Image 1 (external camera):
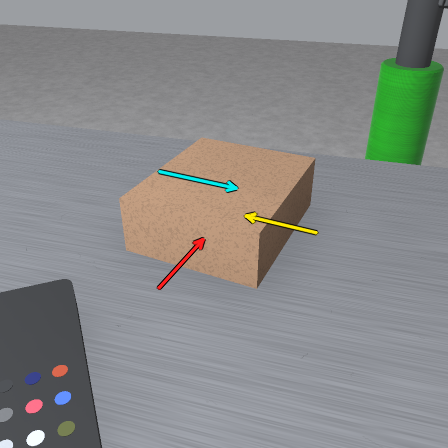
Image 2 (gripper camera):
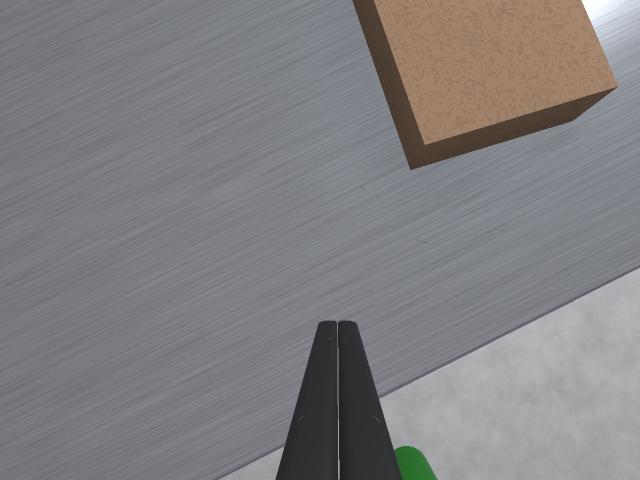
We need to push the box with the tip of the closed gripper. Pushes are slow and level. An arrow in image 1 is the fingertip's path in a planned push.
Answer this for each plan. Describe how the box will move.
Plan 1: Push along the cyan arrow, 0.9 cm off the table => It slides, and turns clockwise by about 25° (seen from above).
